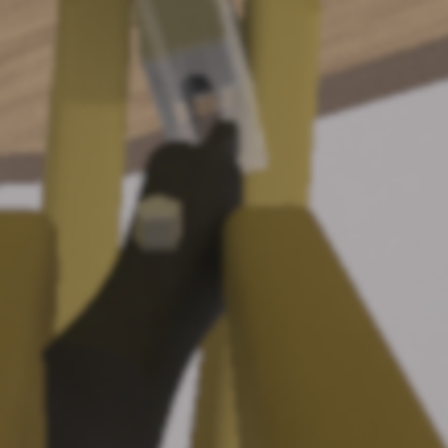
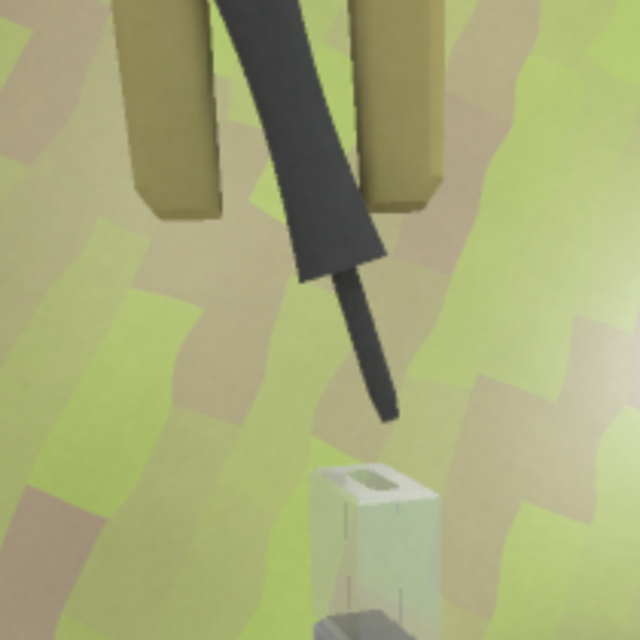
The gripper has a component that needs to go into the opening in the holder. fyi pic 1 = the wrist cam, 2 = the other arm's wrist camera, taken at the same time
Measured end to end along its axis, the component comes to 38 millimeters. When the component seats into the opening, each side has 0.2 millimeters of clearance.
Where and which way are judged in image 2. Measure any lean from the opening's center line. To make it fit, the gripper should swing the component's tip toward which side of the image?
Left

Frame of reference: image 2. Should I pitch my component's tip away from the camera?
Yes.

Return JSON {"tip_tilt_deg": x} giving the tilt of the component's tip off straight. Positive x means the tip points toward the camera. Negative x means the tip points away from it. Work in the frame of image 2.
{"tip_tilt_deg": 2.4}

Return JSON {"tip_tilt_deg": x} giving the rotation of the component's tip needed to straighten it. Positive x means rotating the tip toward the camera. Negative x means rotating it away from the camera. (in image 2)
{"tip_tilt_deg": -2.4}

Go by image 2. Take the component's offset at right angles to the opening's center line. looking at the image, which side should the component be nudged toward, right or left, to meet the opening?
left
